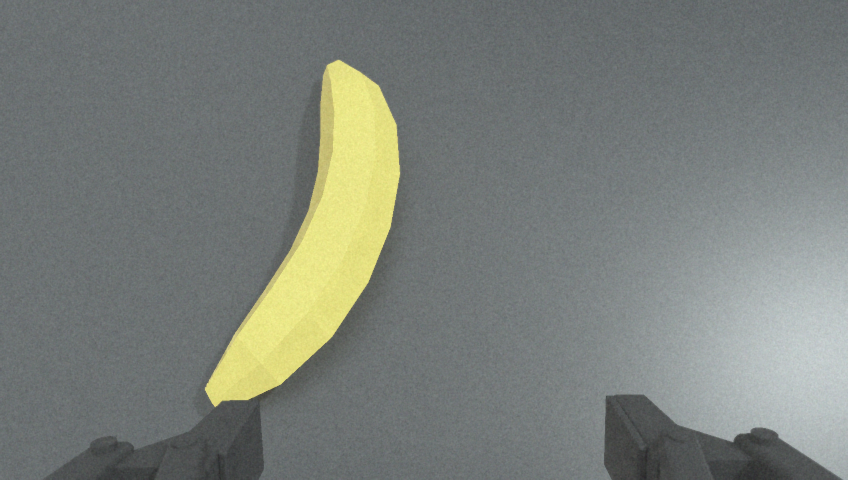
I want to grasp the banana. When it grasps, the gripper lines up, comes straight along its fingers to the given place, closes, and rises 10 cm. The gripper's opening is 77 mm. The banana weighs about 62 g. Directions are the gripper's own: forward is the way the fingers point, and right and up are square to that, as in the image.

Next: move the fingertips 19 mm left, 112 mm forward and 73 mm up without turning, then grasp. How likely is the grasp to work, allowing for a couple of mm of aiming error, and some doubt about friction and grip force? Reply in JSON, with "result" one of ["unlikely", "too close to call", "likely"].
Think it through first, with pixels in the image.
Open fingertips: [278, 116] and [481, 112]
Their height above the table: 15 mm
Way in: clear.
The fingers overlap it by 19 mm from their tips.
Width at the pads: 28 mm
Once gripped, the pads press on it head-on.
Weight: about 62 g
Center of mass: [332, 216]
The pads can hold that.
Answer: {"result": "likely"}
